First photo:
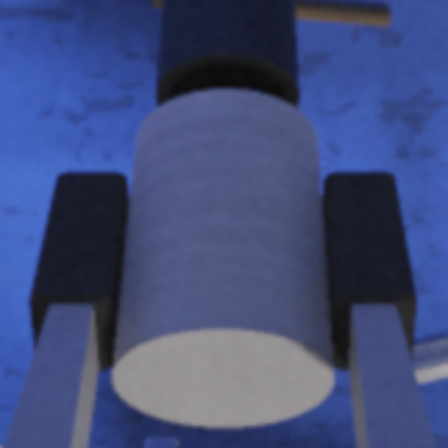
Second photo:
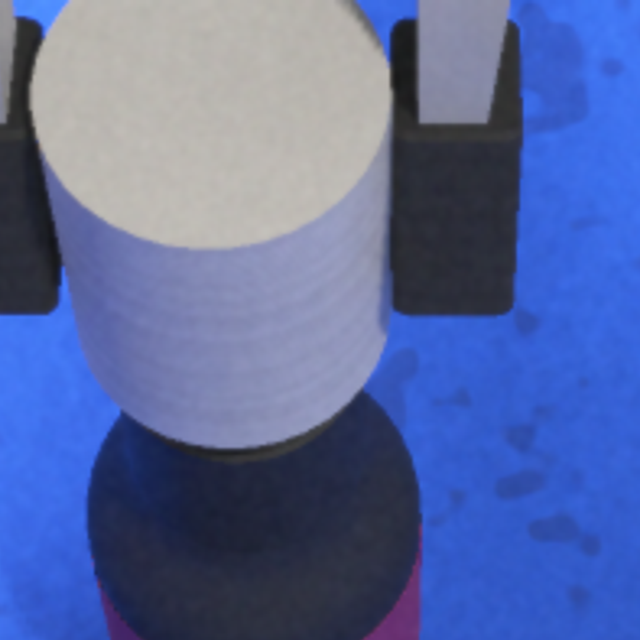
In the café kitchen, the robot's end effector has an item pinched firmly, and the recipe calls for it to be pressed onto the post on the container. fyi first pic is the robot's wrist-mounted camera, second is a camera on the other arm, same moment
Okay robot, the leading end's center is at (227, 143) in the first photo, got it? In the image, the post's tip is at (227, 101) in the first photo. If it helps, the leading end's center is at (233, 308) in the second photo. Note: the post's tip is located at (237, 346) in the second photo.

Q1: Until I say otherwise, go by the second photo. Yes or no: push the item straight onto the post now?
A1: Yes. It's lined up and straight, so guide it straight on.
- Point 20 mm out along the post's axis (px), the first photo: (225, 235)
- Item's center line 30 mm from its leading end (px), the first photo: (223, 376)
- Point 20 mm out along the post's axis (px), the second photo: (224, 217)
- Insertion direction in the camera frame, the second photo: [-0.01, 0.32, 0.95]
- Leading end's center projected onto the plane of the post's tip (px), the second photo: (237, 348)
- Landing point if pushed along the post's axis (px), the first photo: (227, 102)
